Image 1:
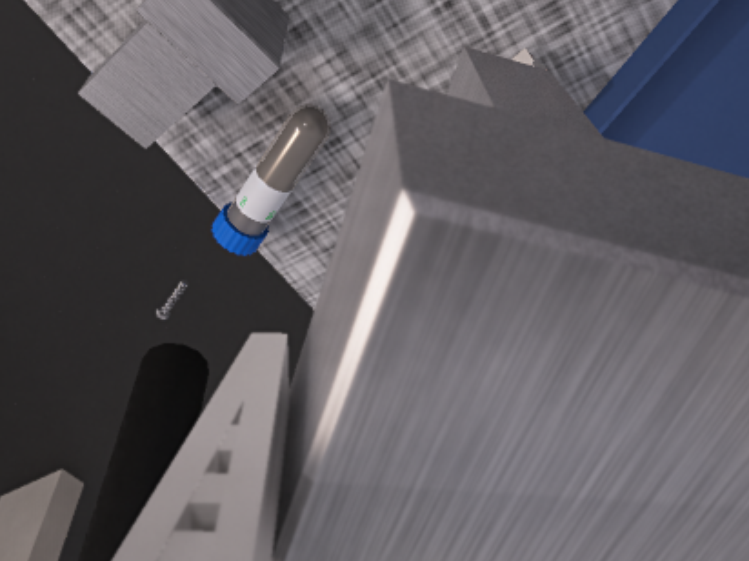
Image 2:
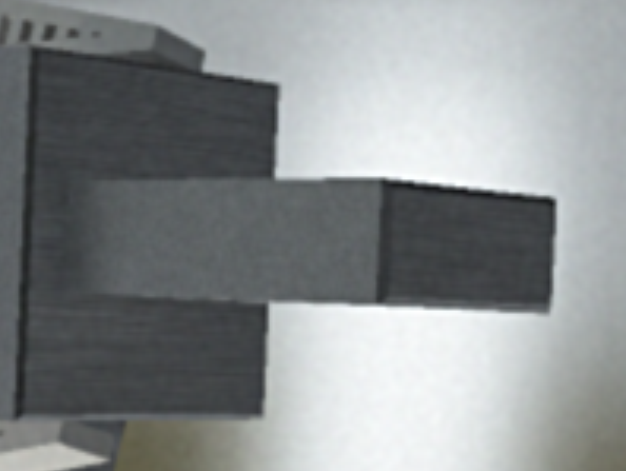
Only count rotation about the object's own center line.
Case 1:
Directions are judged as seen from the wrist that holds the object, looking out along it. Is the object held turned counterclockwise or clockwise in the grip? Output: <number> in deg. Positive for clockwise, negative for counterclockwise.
15
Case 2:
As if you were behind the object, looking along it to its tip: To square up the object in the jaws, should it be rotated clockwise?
No
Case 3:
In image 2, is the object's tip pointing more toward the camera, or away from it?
Toward
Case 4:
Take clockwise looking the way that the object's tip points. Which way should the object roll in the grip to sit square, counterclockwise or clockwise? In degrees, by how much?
Counterclockwise, 15°
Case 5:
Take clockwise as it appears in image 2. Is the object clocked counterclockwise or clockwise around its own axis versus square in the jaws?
Counterclockwise
